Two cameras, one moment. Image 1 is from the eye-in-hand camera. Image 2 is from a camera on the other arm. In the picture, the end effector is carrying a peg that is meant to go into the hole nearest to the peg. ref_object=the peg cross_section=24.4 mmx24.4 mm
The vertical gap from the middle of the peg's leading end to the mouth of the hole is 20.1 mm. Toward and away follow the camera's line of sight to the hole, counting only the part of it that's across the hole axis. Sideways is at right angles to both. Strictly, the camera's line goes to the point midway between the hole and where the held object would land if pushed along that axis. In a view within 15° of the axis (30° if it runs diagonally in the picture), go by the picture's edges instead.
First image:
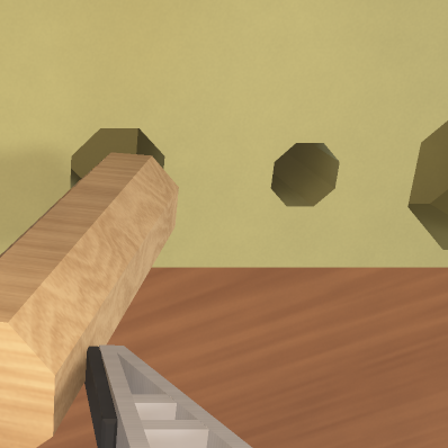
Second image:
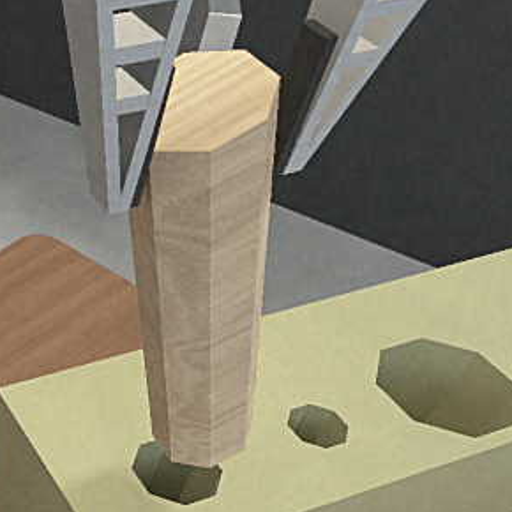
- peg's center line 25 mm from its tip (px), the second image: (200, 374)

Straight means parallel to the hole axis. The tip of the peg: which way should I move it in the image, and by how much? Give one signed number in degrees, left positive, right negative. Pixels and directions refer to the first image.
18.1°
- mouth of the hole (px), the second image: (176, 469)
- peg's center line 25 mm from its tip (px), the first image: (104, 232)
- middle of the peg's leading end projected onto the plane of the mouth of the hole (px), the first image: (117, 181)
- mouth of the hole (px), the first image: (116, 175)
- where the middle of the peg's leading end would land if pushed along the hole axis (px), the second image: (181, 473)
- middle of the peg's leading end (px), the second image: (201, 427)
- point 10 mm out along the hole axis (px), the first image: (121, 184)

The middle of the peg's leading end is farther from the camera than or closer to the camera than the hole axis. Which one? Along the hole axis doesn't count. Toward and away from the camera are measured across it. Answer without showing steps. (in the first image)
farther

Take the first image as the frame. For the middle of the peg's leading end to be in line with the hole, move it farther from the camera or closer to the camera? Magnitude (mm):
1.8 mm closer
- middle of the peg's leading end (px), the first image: (128, 202)

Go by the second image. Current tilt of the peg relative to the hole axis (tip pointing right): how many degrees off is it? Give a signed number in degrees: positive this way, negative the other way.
+12.6

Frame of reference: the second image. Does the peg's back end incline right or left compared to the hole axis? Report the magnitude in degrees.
12.6° left
